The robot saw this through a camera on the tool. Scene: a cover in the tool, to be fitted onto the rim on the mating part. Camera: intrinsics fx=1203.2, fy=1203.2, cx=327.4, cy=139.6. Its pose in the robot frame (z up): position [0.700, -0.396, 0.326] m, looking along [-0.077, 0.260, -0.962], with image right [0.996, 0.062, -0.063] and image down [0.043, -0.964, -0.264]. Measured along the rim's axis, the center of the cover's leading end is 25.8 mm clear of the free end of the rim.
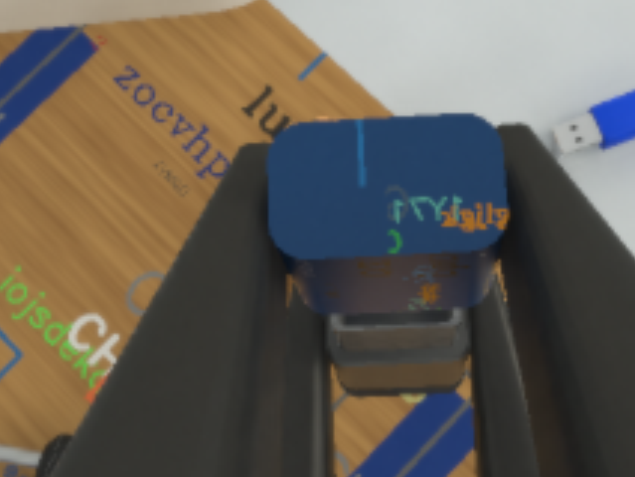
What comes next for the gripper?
It's lined up and straight, so push it straight on.
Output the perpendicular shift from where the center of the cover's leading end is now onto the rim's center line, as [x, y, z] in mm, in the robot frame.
[-0.3, 0.0, 0.0]
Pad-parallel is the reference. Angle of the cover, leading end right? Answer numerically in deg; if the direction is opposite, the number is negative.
0
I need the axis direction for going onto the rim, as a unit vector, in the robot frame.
[0.01, -0.07, -1.00]
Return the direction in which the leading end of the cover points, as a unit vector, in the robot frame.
[0.02, -0.06, -1.00]
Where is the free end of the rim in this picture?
(394, 296)
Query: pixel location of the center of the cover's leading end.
(393, 254)
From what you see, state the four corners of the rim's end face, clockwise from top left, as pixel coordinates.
(329, 268), (457, 261), (461, 325), (331, 331)
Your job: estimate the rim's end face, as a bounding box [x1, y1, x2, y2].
[329, 261, 461, 331]
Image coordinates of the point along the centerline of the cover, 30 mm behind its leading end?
(386, 186)
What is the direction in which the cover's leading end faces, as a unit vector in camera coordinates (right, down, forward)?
[0.08, 0.32, 0.94]
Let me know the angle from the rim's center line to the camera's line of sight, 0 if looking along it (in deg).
12°
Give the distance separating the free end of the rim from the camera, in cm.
17.7 cm
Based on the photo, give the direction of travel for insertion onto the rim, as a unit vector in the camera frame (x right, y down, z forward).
[0.07, 0.33, 0.94]
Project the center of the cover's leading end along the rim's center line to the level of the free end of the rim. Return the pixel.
(397, 296)
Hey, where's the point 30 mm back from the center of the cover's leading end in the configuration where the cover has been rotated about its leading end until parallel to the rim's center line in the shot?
(387, 184)
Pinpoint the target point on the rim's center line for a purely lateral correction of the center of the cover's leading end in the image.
(390, 254)
